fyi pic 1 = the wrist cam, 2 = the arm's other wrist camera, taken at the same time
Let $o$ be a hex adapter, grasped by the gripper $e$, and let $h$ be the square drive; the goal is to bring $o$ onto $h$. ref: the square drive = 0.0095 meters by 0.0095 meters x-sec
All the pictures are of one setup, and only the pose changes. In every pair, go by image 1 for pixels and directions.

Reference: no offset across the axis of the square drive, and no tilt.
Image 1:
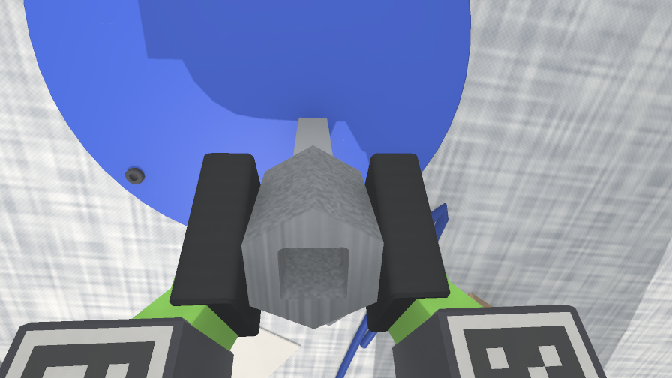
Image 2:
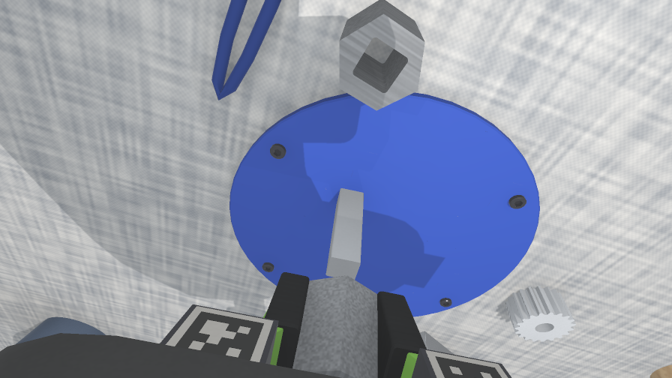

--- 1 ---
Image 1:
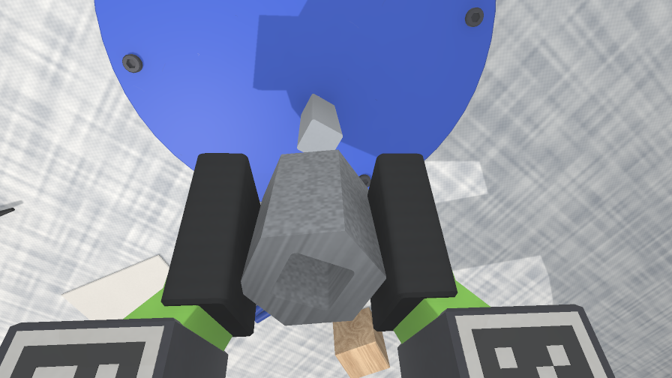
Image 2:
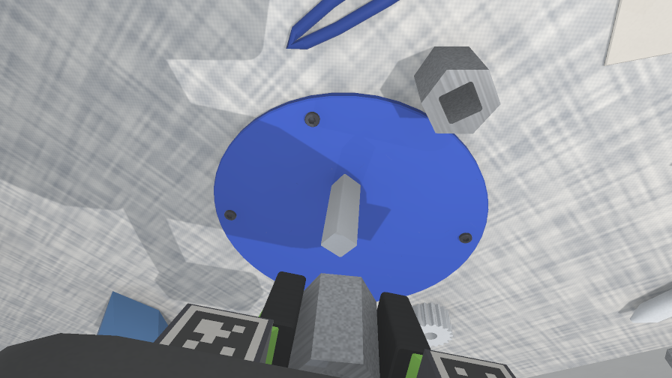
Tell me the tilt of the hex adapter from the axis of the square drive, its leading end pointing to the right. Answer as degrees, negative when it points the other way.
2

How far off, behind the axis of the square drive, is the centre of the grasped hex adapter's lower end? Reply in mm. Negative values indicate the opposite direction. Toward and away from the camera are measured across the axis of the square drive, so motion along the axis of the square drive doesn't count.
3.2

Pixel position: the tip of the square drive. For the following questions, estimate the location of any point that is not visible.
[319, 142]

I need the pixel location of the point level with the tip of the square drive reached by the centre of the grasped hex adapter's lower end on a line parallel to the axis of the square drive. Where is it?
[314, 153]
